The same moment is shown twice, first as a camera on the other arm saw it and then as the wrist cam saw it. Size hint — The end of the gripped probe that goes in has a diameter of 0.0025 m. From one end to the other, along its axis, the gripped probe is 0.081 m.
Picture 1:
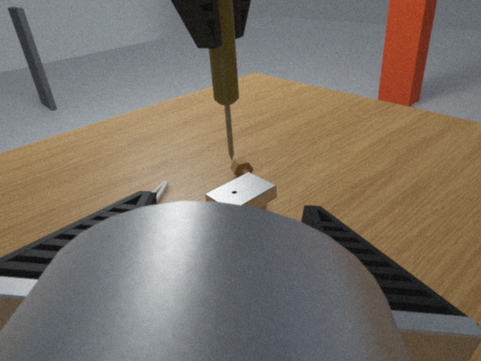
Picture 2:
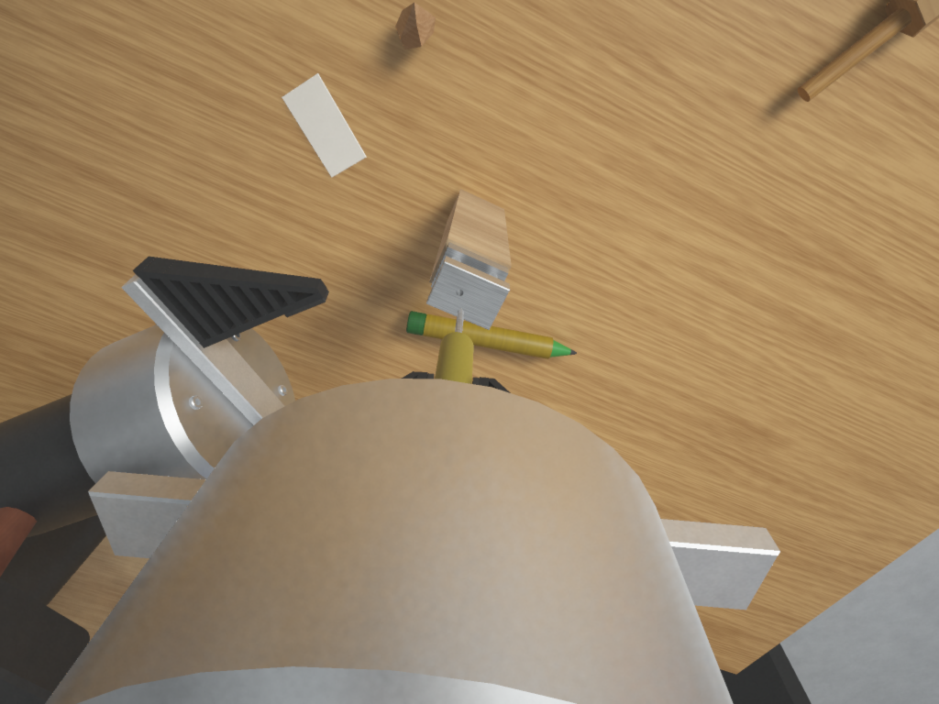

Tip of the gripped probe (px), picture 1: (231, 160)
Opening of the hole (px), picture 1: (234, 192)
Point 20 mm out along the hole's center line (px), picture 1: (230, 155)
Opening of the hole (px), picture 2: (459, 292)
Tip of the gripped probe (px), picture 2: (461, 308)
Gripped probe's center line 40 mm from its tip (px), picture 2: (455, 362)
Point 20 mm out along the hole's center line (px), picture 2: (457, 313)
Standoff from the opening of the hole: 16 mm
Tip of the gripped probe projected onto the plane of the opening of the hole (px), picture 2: (463, 291)
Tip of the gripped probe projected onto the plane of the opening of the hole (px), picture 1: (234, 190)

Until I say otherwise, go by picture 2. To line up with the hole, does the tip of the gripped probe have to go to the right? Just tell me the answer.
No

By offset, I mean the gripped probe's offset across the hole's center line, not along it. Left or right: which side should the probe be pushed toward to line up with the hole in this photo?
left

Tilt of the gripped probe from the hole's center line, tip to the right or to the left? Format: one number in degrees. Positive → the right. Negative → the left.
0

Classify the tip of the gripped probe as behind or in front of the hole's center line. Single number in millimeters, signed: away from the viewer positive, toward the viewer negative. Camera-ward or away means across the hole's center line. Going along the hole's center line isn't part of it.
-1
